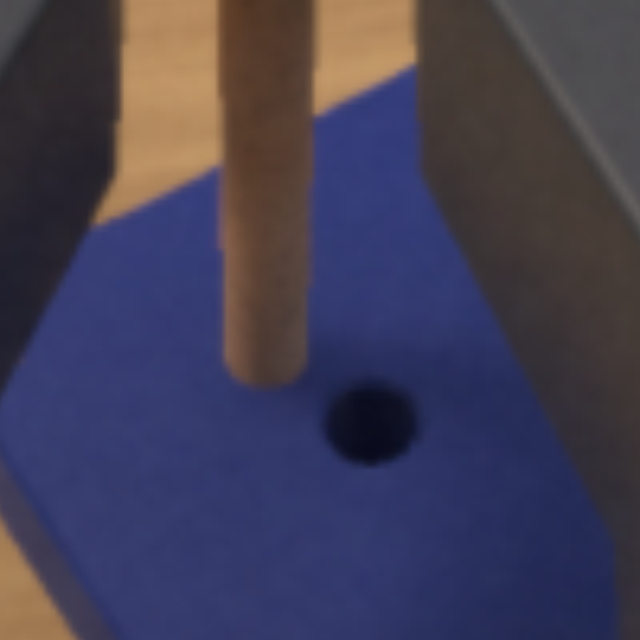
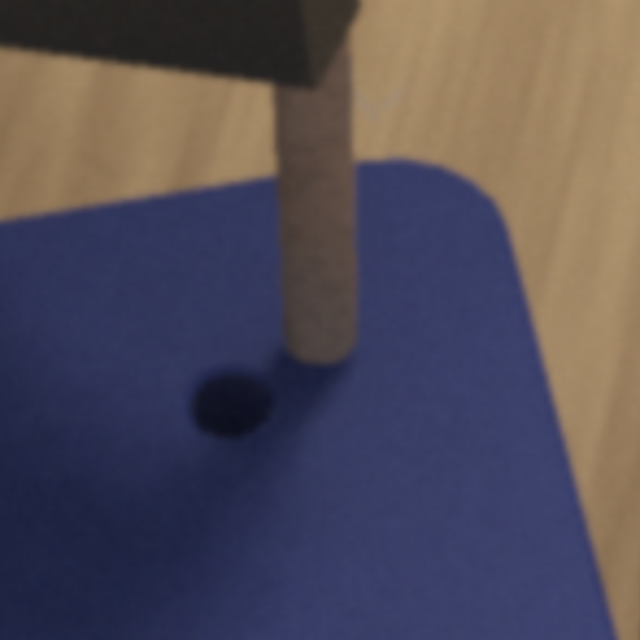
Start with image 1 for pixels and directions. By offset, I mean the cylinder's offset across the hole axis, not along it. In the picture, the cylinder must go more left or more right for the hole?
More right

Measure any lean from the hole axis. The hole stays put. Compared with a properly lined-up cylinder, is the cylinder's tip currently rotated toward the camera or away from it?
The tip is rotated 2° toward the camera.

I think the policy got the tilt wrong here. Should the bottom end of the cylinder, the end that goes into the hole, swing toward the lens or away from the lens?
away

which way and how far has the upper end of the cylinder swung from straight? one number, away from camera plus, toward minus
+2°

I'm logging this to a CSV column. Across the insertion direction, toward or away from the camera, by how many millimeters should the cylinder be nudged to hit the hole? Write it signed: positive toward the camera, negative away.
3.4

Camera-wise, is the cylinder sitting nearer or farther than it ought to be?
farther
